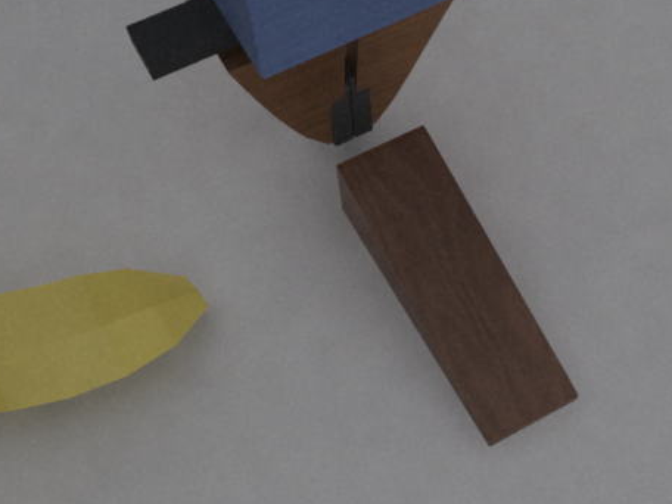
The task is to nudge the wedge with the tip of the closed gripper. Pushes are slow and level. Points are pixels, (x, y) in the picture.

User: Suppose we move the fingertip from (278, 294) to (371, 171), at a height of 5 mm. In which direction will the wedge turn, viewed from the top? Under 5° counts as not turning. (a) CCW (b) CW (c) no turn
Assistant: b
